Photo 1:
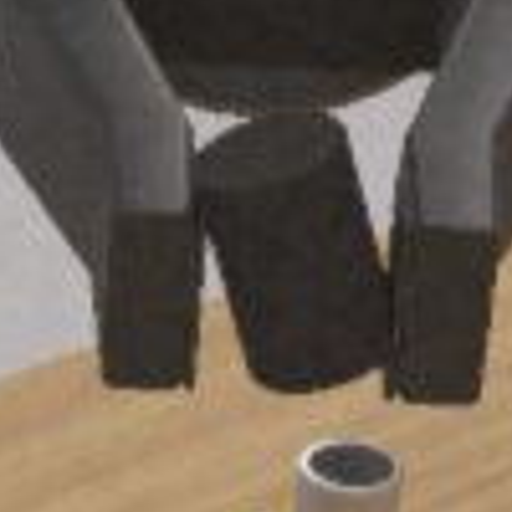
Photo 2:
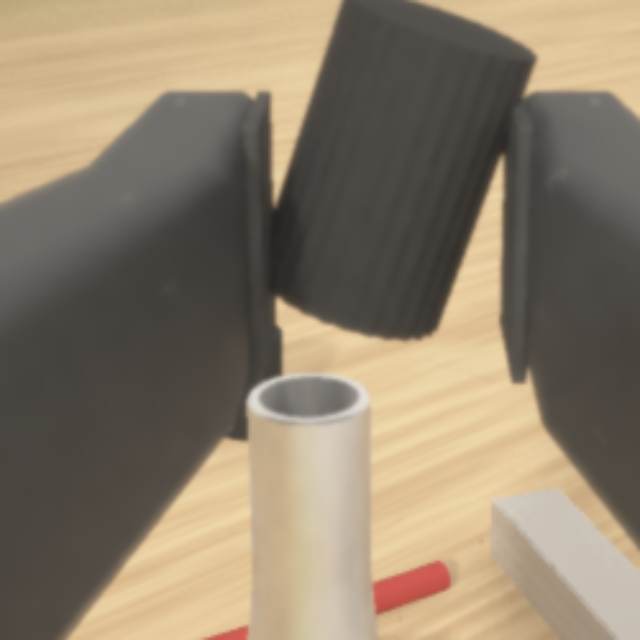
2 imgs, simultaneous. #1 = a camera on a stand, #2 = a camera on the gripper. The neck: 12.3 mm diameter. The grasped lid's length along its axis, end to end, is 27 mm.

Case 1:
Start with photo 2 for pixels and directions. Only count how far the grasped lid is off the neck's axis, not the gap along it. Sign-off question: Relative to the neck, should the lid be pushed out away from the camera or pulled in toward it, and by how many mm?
Out away from the camera, 4.7 mm

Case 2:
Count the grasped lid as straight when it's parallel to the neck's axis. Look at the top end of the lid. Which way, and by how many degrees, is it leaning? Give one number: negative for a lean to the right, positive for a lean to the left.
-18.4°

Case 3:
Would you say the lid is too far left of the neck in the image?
No

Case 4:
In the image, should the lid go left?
Yes

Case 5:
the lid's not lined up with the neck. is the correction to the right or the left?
to the left
